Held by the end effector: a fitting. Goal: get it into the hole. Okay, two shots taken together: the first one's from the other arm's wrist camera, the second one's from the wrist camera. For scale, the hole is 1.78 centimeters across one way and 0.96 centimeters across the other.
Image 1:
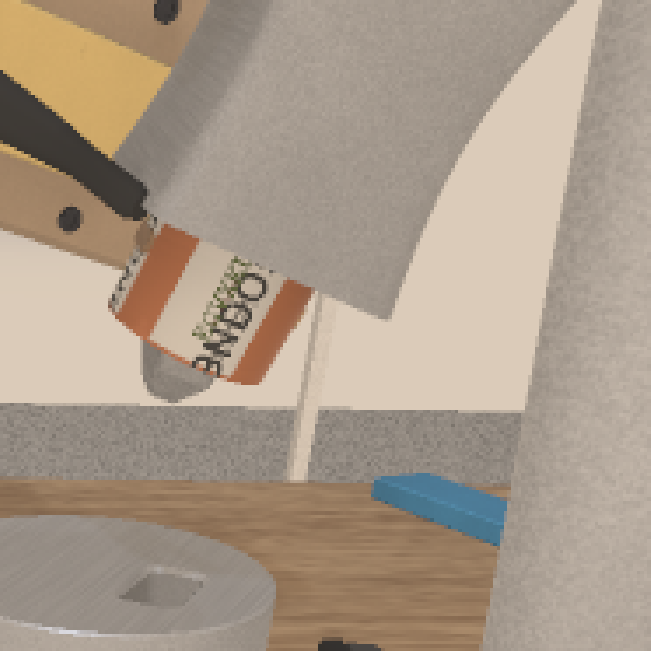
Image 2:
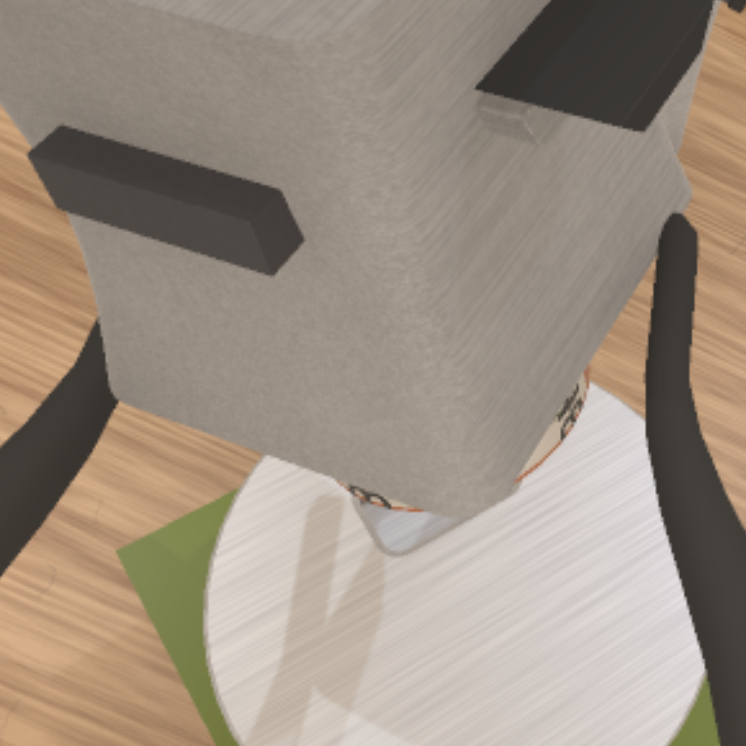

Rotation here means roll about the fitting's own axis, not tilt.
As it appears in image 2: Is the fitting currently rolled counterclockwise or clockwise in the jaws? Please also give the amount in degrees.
21 degrees clockwise
